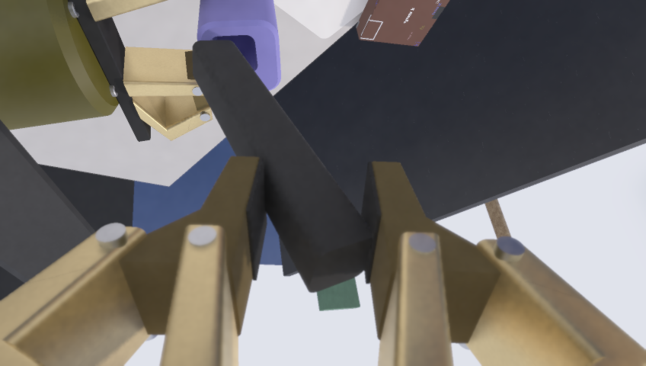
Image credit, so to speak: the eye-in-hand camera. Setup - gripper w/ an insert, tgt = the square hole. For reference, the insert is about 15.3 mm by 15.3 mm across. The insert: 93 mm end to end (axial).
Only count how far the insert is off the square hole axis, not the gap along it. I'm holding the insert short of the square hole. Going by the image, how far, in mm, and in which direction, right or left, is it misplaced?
7 mm, left
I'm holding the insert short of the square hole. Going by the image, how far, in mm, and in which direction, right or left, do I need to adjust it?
7 mm, right
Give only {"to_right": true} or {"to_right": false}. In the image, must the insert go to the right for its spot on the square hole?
{"to_right": true}
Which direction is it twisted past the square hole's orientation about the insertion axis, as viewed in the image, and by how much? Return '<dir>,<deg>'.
clockwise,12
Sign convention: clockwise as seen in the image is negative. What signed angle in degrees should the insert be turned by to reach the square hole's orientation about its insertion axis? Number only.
12
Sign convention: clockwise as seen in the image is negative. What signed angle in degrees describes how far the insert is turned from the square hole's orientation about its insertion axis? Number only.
-12
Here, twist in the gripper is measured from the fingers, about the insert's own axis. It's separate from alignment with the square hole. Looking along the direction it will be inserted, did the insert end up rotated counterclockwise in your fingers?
No
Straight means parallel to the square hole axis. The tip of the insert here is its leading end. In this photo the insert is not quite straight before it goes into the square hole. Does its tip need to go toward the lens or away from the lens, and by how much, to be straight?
Toward the lens, 8°
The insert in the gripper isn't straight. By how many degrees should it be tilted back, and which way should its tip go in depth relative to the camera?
8°, tip toward the camera
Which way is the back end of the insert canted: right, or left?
It's canted right.
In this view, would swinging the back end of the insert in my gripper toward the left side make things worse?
No
